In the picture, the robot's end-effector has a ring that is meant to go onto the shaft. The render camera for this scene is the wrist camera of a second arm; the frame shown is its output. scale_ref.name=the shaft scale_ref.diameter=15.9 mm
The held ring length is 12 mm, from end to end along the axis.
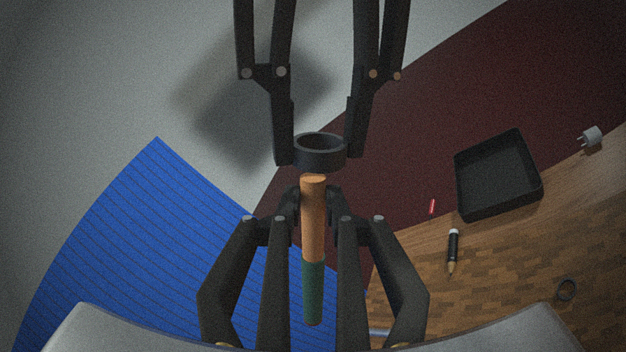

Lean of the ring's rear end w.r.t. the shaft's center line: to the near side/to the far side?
Near side

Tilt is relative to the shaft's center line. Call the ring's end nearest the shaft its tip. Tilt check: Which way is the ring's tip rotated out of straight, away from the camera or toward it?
The tip is rotated 6° away from the camera.

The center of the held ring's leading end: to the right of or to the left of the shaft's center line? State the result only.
Right

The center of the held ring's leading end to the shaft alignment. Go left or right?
Left

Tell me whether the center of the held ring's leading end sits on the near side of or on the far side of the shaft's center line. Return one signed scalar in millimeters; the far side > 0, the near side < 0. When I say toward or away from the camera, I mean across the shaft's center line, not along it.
-3.8

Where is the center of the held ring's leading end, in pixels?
(318, 160)

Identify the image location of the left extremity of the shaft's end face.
(300, 177)

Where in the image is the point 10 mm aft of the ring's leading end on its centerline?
(319, 144)

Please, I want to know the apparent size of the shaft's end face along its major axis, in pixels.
26 px

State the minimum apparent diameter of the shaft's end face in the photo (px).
11 px

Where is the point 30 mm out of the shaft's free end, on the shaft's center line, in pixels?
(312, 128)

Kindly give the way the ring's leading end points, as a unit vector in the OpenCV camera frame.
[-0.03, 0.87, 0.50]

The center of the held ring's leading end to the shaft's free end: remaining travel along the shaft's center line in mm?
12.2 mm

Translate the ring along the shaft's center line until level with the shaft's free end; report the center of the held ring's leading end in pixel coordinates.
(318, 179)
